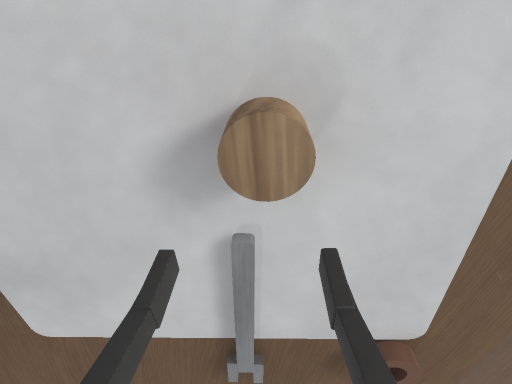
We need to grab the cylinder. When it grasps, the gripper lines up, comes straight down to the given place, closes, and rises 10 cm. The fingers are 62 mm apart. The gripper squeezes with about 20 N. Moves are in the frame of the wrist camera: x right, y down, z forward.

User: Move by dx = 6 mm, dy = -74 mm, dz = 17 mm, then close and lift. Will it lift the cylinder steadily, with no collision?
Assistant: No.

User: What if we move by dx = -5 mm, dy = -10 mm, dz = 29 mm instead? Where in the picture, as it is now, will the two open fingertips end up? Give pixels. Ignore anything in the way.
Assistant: (183, 227) and (298, 226)

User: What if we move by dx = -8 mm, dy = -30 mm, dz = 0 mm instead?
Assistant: (159, 191) and (301, 189)

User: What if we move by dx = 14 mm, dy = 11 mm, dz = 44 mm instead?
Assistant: (220, 260) and (325, 260)
